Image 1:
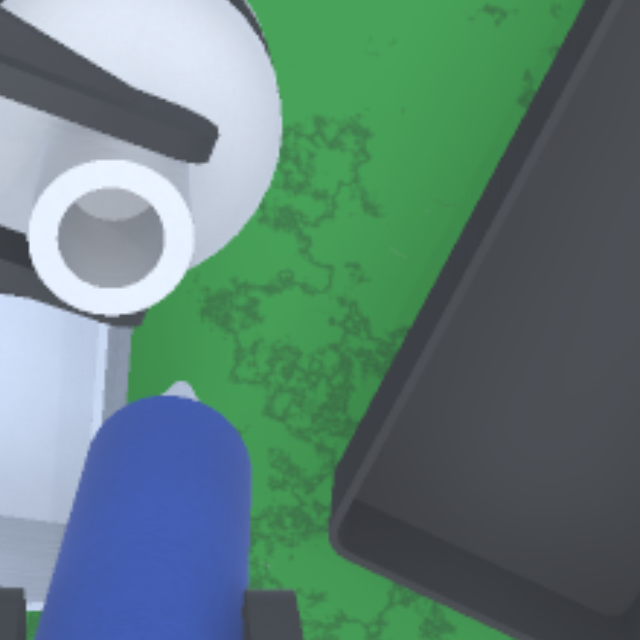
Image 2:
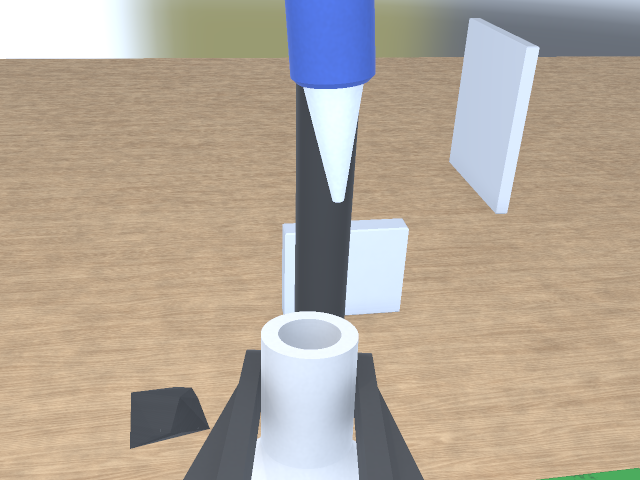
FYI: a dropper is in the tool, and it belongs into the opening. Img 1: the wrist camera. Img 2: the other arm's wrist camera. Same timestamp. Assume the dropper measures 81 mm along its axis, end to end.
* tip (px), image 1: (181, 391)
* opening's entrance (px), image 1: (111, 238)
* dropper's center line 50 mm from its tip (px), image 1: (147, 601)
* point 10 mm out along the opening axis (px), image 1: (109, 271)
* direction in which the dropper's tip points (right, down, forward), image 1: [0.08, -0.24, 0.97]
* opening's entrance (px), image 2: (309, 333)
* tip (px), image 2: (338, 200)
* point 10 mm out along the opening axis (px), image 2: (311, 284)
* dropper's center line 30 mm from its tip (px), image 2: (331, 35)
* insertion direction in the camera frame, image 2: [-0.03, 0.94, 0.35]
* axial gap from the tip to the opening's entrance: 23.3 mm
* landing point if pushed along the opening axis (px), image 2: (333, 311)
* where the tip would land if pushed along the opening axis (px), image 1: (177, 303)
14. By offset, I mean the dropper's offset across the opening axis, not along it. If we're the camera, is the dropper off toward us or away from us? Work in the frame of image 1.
away from us
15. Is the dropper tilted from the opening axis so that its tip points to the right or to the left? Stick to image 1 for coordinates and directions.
right
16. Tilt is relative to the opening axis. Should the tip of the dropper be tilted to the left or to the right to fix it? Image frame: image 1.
The tip should be tilted to the left.
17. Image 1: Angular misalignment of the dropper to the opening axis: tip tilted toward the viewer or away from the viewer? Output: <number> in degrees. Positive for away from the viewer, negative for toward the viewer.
+7
